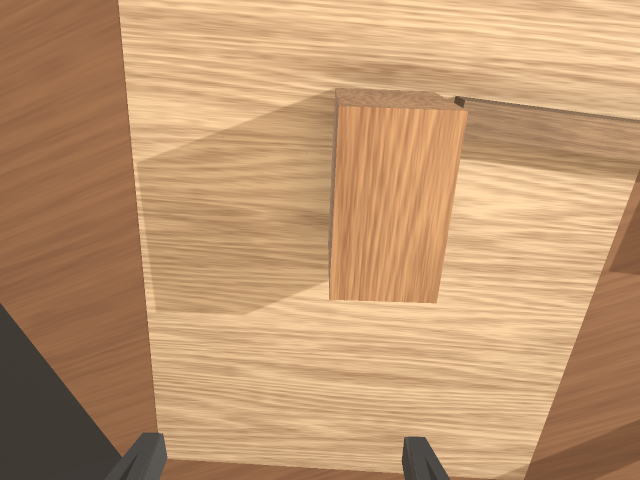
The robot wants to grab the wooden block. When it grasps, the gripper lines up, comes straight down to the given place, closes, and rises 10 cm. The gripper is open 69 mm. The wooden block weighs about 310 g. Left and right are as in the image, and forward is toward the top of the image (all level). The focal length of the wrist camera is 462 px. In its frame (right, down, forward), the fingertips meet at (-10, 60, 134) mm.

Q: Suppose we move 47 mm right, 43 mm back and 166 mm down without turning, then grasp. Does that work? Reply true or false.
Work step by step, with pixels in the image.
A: Open fingertips: (324, 285) and (429, 287)
Their height above the table: 41 mm
Way in: clear.
Between the pads: nothing. They close 5 mm to the side of it.
Answer: false
